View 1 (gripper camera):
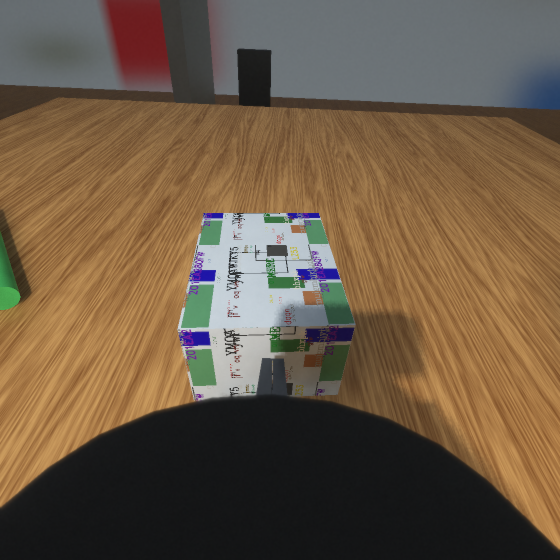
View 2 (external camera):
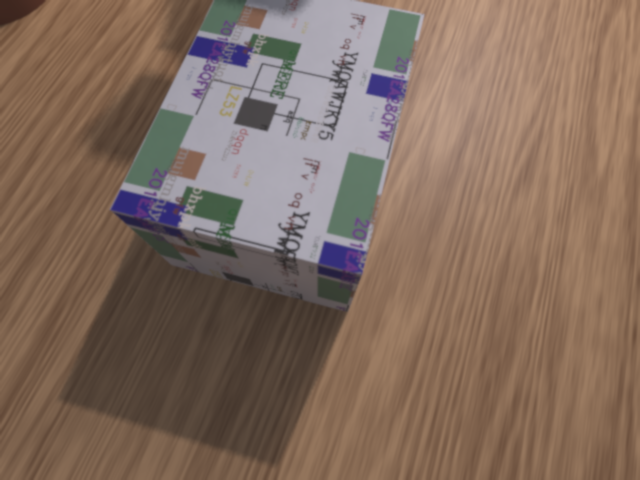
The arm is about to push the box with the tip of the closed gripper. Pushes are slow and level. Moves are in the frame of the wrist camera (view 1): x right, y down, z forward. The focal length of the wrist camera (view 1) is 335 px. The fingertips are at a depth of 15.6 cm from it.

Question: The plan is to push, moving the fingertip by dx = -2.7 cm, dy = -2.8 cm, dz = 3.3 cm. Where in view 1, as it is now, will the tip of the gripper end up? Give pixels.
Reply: [226, 312]

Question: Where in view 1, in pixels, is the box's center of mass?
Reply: [264, 295]

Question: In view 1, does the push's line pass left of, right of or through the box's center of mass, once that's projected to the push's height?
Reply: Left of it

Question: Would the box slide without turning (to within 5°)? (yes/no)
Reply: no

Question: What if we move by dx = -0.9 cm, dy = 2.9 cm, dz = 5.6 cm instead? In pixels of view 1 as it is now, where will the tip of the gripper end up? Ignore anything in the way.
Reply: [260, 398]

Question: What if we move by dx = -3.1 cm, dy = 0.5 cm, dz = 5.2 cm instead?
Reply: [225, 362]

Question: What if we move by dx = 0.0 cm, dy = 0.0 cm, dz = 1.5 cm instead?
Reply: [272, 370]

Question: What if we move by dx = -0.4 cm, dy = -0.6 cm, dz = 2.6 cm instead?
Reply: [266, 354]

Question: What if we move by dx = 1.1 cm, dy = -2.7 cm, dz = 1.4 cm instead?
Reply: [295, 317]

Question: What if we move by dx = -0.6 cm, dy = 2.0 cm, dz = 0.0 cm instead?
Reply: [259, 421]

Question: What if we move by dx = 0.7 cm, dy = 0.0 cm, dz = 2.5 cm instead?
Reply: [286, 365]

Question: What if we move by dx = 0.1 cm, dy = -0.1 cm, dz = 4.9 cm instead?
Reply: [275, 353]
